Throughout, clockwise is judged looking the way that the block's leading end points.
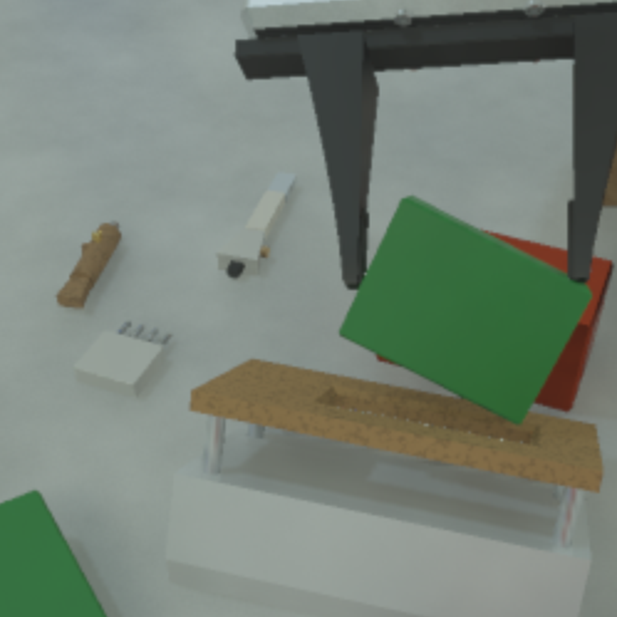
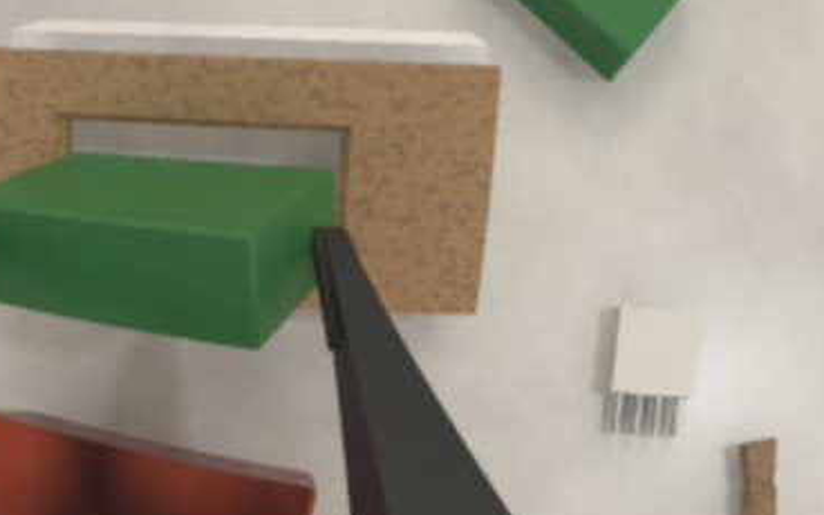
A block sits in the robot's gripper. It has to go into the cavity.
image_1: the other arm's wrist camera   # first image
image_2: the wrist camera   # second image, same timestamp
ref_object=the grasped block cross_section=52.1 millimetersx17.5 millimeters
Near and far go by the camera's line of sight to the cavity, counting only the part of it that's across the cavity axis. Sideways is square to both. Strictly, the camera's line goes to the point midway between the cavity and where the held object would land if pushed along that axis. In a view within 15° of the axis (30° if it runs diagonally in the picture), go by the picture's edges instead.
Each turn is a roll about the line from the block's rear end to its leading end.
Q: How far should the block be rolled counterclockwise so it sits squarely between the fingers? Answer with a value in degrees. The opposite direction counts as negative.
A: -3
